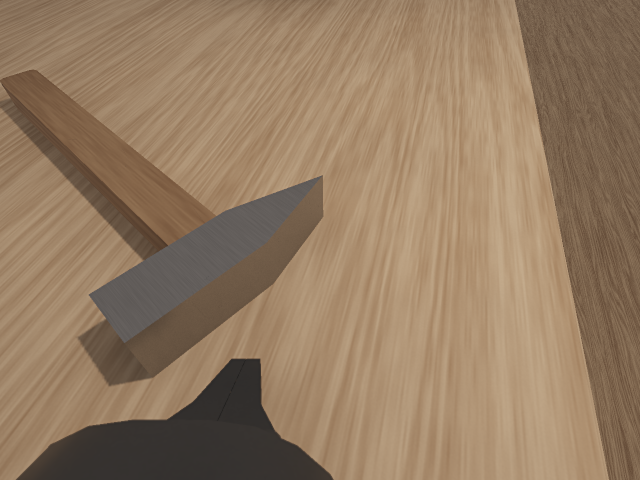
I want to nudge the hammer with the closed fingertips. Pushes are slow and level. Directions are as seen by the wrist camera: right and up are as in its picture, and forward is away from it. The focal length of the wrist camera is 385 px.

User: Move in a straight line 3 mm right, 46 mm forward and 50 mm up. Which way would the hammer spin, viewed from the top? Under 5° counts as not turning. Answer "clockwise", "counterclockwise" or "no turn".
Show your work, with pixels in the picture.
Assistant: The push goes from (247, 377) to (272, 237).
In the picture, it goes mostly up.
The center of mass is at (196, 249). Projected to the push's height, it's at (198, 256).
The push's line passes right of the center of mass.
Pushing up, right of the center of mass, turns it counterclockwise.
Answer: counterclockwise
